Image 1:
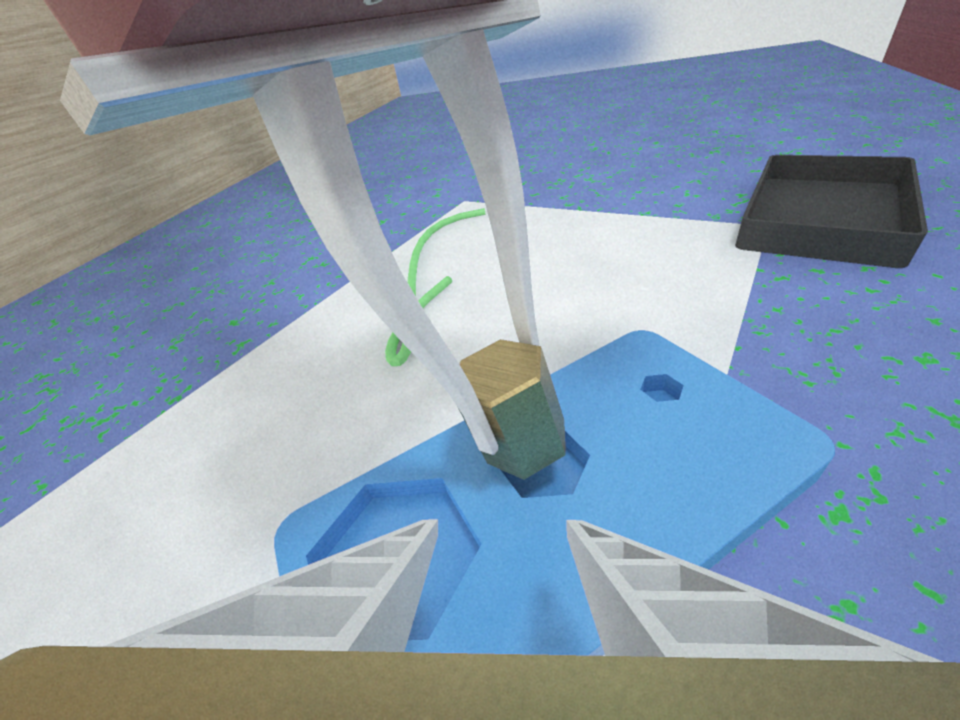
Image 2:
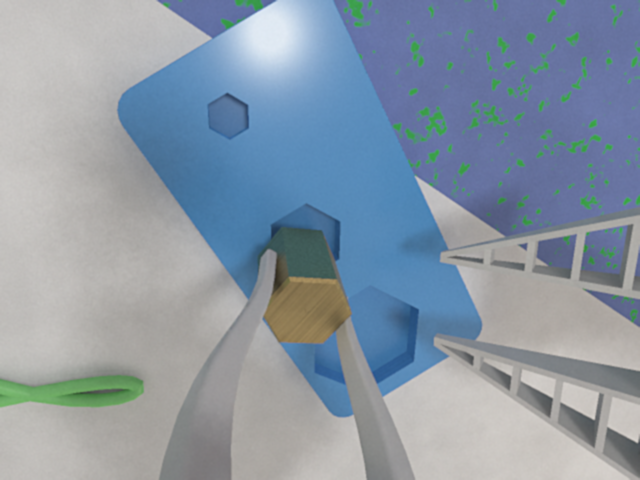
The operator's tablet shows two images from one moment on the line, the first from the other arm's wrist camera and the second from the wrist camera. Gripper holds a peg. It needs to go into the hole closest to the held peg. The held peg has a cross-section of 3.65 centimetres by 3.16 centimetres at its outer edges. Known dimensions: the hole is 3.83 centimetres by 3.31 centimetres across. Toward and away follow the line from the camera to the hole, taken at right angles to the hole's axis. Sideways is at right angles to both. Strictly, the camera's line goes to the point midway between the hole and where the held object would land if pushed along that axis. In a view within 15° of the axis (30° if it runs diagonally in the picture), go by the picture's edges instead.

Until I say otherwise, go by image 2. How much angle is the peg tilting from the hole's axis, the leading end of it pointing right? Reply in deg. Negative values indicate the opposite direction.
7

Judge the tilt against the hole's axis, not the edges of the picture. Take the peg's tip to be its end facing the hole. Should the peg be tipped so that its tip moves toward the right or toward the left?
Its tip should move toward the left.

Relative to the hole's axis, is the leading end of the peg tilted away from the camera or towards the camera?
towards

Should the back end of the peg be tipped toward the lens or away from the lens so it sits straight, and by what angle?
Toward the lens, 9°

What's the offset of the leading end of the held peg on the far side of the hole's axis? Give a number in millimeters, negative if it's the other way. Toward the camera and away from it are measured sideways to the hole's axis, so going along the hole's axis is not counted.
3

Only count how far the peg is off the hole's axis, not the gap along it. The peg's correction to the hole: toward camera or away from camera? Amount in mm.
Toward camera, 3 mm.

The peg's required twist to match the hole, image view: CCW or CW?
CW

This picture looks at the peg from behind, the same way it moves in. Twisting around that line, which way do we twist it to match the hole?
Clockwise.

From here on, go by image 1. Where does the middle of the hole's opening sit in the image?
[542, 459]

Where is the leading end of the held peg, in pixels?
[527, 443]

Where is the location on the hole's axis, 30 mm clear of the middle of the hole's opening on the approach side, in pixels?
[538, 409]

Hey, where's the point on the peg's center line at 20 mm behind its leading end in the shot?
[513, 409]

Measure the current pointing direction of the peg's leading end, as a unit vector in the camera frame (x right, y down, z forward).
[0.33, 0.75, 0.57]

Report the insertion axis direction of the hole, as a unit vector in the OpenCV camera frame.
[0.15, 0.75, 0.65]

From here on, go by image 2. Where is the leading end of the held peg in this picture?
[296, 257]

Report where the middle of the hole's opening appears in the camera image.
[306, 242]

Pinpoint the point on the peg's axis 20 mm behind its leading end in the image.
[301, 281]

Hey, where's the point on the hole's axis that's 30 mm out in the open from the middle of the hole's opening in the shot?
[318, 266]

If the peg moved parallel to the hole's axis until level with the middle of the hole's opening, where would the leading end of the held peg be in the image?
[295, 253]

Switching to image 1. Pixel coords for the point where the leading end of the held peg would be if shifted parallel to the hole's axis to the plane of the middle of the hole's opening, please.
[527, 450]

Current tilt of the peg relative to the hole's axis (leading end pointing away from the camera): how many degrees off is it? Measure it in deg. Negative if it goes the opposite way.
-3

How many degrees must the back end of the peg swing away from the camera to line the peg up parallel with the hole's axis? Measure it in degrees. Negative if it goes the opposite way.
-3

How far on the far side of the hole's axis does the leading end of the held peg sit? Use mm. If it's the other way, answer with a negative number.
5

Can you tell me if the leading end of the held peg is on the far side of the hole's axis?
yes
